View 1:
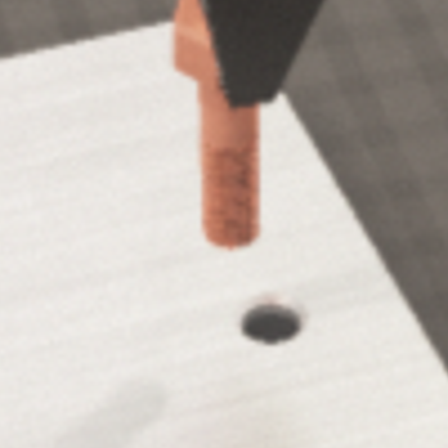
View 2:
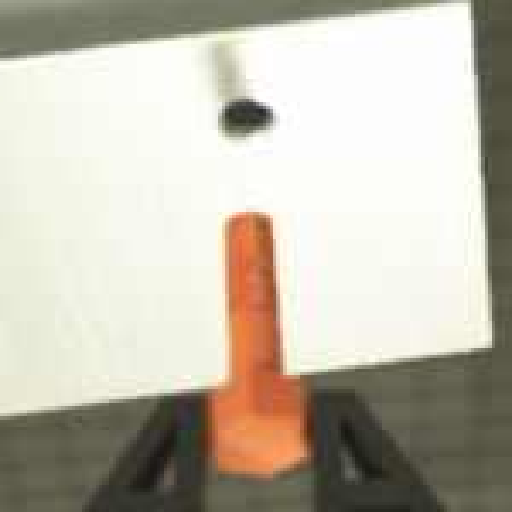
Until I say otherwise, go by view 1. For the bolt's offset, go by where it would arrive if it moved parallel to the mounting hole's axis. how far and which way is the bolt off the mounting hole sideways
3.7 mm left
